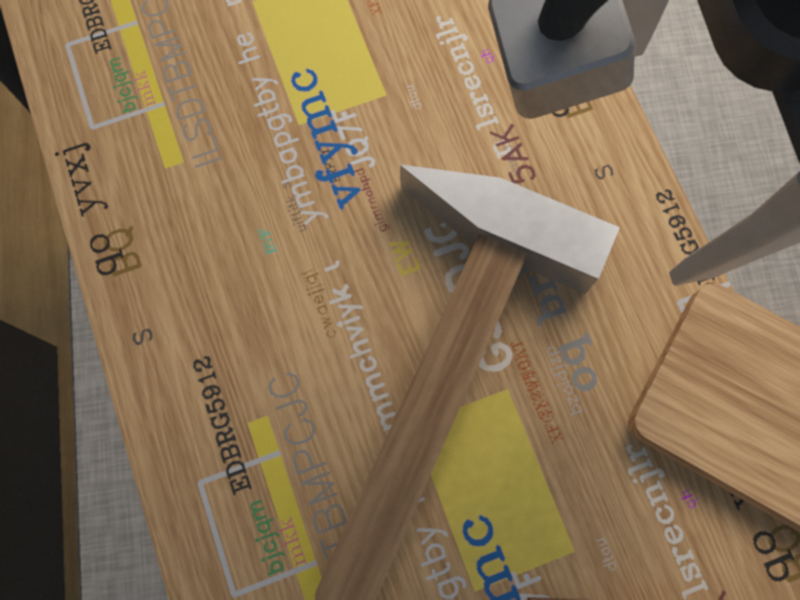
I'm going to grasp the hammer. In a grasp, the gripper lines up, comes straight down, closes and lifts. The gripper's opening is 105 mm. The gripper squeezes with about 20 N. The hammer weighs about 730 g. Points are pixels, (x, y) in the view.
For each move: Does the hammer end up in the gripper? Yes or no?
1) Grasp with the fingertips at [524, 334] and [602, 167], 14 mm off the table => Yes
